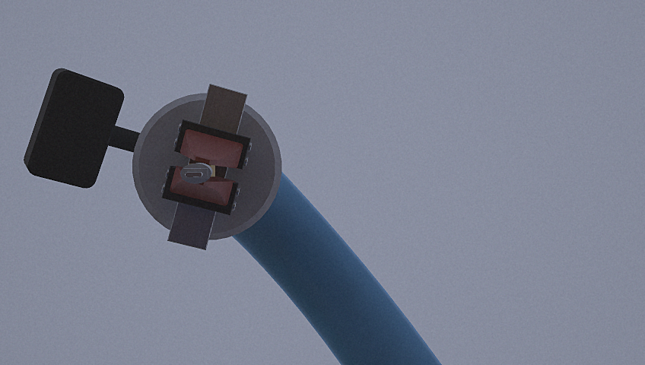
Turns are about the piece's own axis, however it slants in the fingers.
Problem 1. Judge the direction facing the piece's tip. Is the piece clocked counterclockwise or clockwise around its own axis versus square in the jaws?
Counterclockwise

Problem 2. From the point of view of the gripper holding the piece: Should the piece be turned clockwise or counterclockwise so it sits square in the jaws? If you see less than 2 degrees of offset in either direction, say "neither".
Counterclockwise

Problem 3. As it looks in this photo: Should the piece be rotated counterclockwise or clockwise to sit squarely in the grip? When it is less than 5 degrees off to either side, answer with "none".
Clockwise

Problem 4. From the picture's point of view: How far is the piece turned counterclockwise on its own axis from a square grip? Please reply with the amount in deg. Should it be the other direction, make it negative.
16
